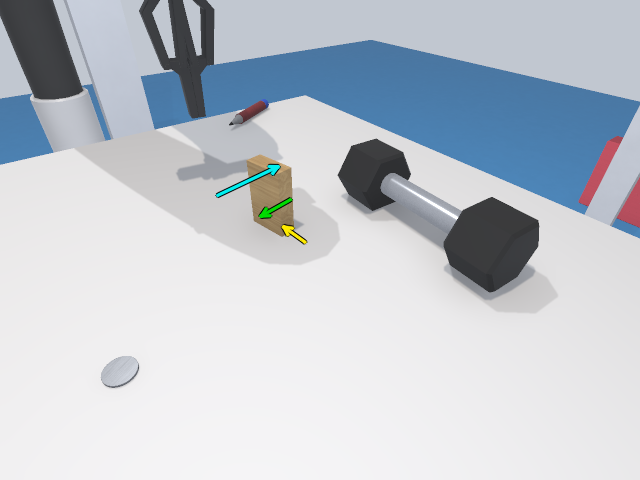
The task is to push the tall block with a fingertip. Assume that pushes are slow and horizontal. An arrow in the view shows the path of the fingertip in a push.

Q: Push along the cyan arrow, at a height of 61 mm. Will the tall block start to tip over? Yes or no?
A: Yes
